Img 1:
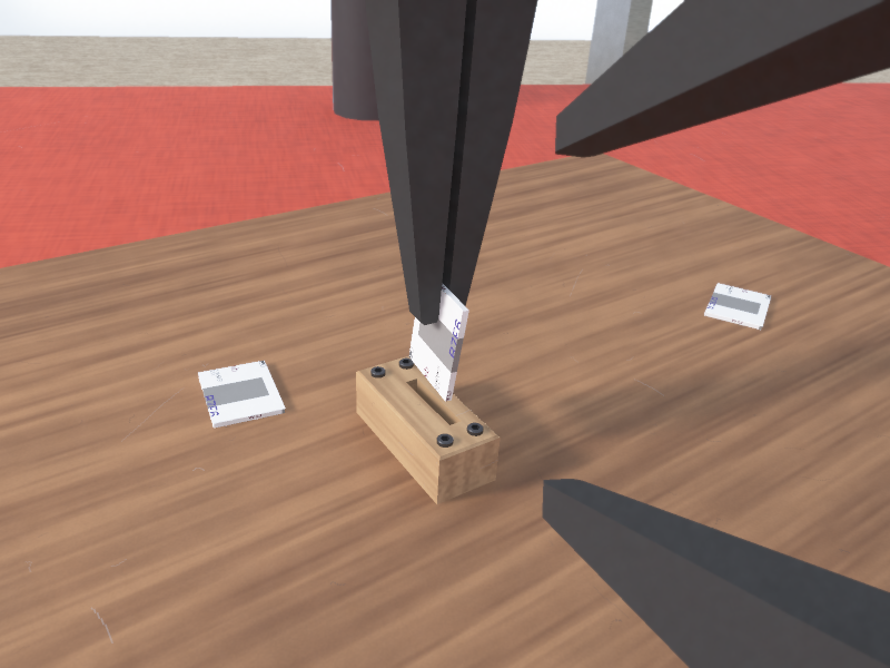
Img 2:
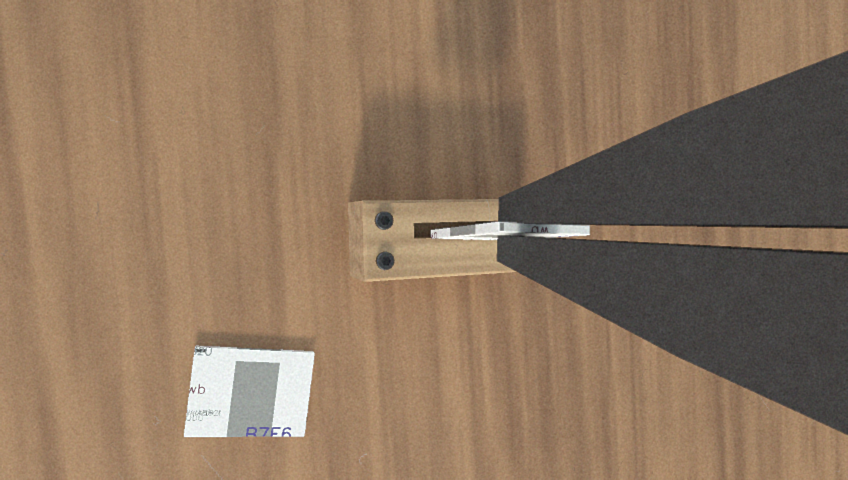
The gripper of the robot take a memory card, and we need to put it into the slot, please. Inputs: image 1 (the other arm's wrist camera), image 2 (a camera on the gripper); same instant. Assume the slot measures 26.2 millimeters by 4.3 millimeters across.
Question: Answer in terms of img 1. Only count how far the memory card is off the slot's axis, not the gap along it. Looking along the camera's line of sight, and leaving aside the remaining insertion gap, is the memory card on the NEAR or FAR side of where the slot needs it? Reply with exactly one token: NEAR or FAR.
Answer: NEAR
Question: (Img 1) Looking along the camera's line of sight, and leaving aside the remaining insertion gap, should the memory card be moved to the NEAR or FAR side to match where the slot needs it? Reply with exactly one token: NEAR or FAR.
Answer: FAR
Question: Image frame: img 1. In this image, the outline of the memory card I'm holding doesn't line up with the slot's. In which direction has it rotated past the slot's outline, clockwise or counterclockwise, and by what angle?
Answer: Clockwise, 3°.
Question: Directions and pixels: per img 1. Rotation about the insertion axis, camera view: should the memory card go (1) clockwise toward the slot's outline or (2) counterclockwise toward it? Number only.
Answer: 2
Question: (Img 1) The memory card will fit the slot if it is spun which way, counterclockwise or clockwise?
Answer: counterclockwise
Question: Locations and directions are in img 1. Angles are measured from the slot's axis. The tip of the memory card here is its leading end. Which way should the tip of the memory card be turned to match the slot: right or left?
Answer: Right
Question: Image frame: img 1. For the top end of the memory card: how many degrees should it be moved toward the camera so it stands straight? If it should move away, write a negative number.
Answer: -2°
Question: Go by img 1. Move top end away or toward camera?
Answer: away
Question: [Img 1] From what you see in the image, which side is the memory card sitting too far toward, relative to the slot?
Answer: The left
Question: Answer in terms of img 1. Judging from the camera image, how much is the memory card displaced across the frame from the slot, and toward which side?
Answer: 1 mm toward the left
